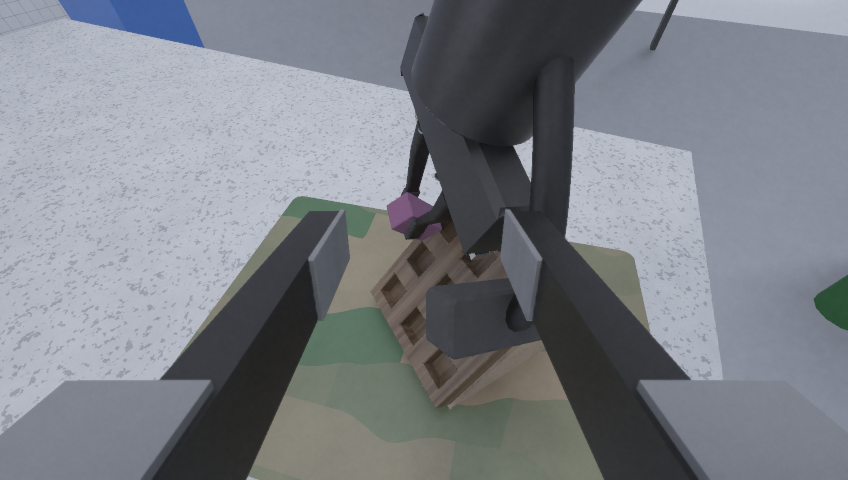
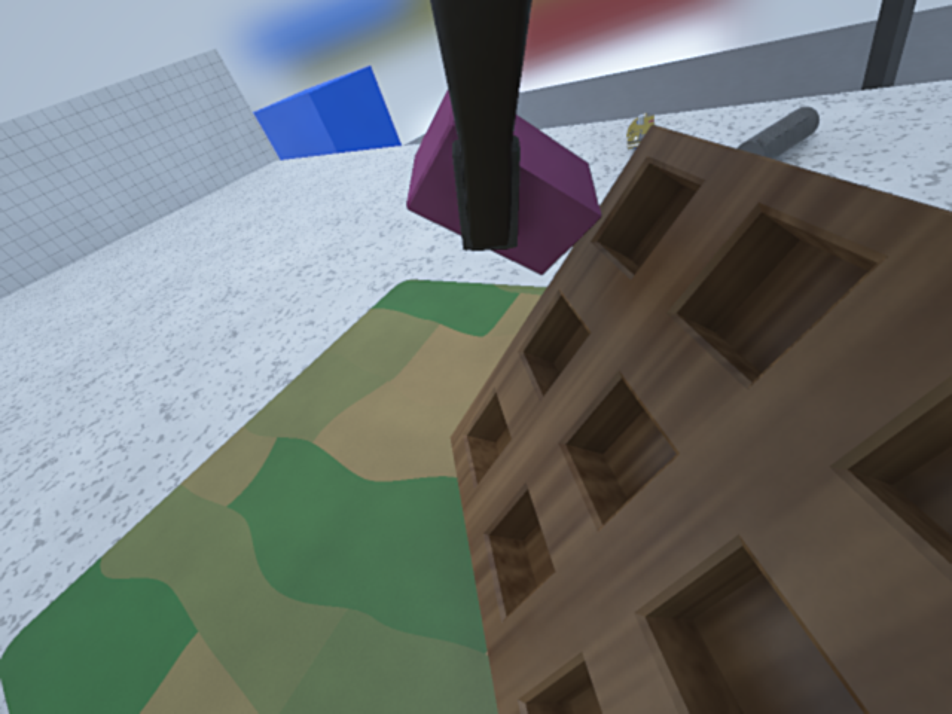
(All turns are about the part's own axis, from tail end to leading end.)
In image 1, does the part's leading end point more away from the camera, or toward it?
away
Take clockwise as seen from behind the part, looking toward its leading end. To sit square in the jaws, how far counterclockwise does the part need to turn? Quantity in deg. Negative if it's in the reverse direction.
0.1
